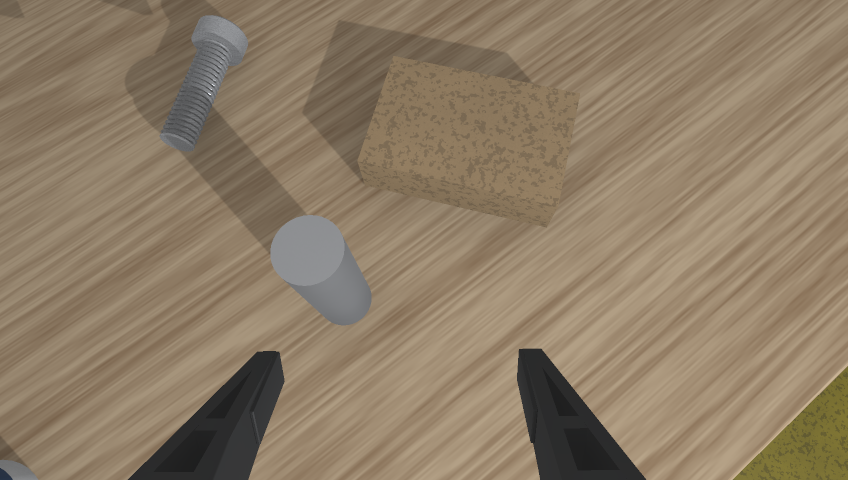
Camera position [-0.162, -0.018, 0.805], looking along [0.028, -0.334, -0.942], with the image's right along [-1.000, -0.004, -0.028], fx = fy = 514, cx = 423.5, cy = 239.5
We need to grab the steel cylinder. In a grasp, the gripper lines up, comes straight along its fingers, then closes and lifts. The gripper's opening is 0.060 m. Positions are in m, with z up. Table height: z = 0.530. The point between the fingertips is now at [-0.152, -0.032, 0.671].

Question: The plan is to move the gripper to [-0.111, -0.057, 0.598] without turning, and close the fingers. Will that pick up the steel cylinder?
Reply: No.

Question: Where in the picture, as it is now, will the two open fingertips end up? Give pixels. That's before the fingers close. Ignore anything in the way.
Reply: [241, 319] and [387, 318]

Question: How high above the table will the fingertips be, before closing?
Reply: 0.068 m

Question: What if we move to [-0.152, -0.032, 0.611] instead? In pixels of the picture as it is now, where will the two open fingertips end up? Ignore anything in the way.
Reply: [330, 383] and [493, 381]

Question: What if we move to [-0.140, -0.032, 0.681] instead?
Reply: [222, 358] and [473, 355]
